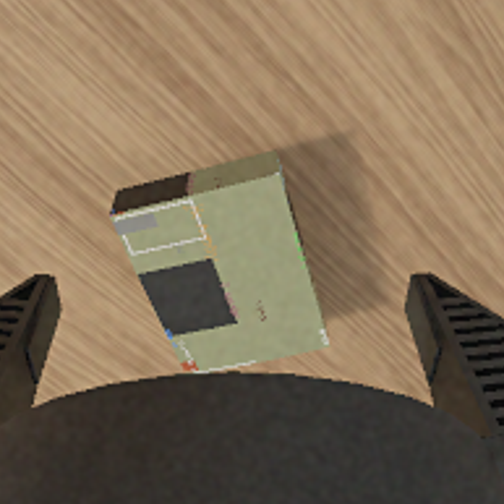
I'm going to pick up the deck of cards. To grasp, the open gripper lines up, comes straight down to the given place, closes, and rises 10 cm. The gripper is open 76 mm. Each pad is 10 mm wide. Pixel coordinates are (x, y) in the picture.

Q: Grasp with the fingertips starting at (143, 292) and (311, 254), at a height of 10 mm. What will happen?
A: It's held firmly, and lifts cleanly.
